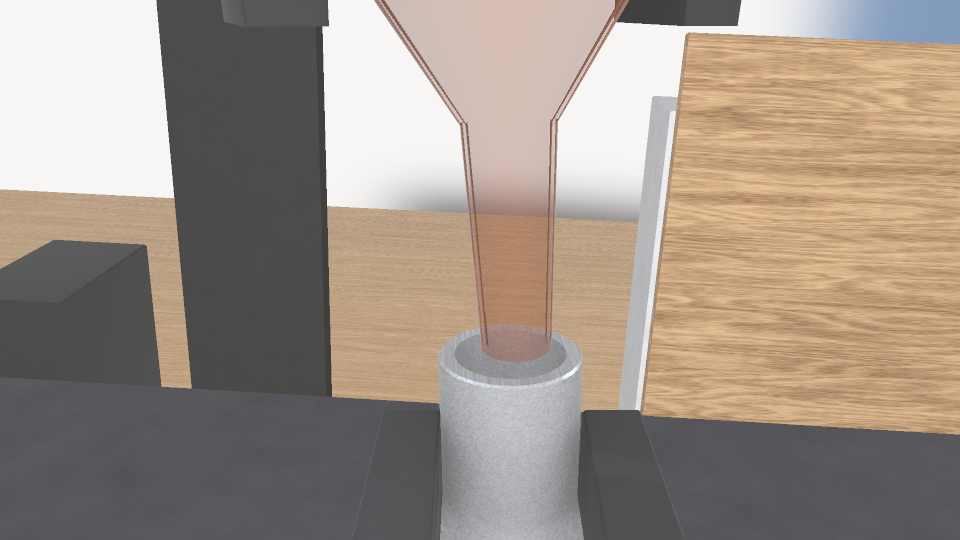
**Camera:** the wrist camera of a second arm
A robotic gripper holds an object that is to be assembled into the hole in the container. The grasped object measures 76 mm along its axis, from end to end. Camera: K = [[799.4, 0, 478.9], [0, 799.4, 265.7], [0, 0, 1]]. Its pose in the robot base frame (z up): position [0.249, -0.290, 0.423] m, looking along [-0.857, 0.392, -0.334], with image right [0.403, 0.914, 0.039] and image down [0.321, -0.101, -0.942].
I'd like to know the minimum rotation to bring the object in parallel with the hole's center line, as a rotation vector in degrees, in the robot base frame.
[-3, -1, 0]
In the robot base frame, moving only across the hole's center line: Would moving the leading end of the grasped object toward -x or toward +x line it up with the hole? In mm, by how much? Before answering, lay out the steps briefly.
Move to the right ≈ -1.0 mm, along [0.44, 0.90, 0.05]
Move away from the viewer ≈ 3.7 mm, along [-0.90, 0.44, 0.00]
x: -1.0 × 0.44 + 3.7 × -0.9 = -3.8 mm
Answer: 3.8 mm -x
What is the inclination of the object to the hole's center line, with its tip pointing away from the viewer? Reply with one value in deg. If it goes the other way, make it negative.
2
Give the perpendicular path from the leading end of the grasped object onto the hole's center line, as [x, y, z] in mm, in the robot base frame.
[-3.7, 0.7, 0.0]
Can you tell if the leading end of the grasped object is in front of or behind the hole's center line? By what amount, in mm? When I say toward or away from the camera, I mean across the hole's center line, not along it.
3.7 mm in front
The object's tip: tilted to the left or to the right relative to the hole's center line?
right
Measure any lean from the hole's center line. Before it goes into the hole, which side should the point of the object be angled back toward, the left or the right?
It should be angled back toward the left.
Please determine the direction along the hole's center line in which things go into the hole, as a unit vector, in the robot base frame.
[0.02, 0.04, -1.00]
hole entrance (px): (510, 352)
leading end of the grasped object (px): (516, 345)
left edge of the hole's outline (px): (454, 352)
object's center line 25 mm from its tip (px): (511, 194)
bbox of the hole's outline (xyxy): [454, 329, 566, 378]
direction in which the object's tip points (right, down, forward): [0.05, 0.93, 0.37]
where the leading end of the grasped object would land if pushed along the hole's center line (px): (516, 362)
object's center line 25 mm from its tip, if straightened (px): (517, 192)
